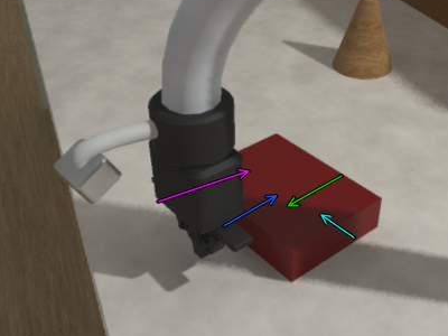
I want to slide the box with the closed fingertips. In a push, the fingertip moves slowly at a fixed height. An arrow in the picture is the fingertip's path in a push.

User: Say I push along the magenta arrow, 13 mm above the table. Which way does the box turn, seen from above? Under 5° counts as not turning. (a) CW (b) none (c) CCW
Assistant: a
